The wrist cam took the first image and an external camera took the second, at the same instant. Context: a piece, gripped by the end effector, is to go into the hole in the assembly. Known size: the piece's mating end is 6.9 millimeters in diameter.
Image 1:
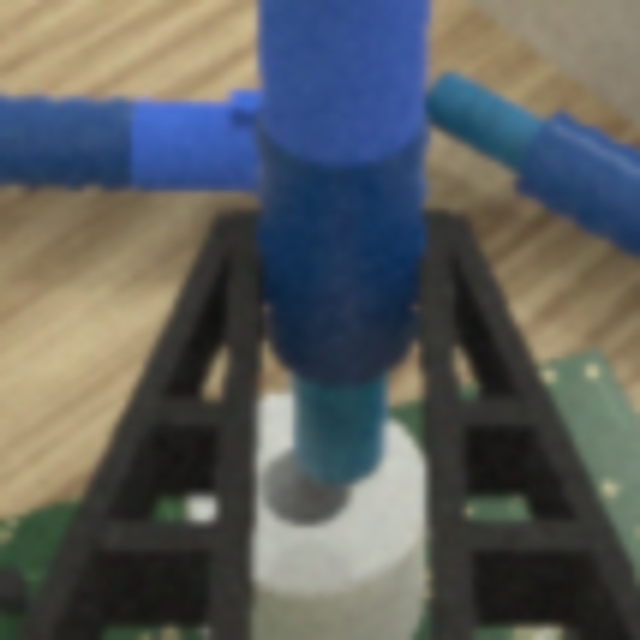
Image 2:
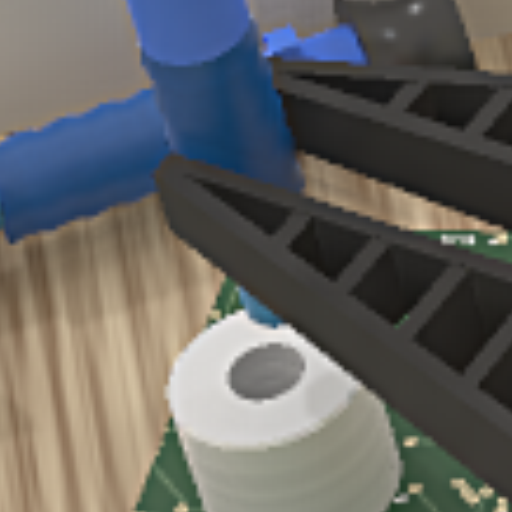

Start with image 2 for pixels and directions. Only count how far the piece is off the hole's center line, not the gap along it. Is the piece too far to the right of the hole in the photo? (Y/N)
Y
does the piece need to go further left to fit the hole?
yes
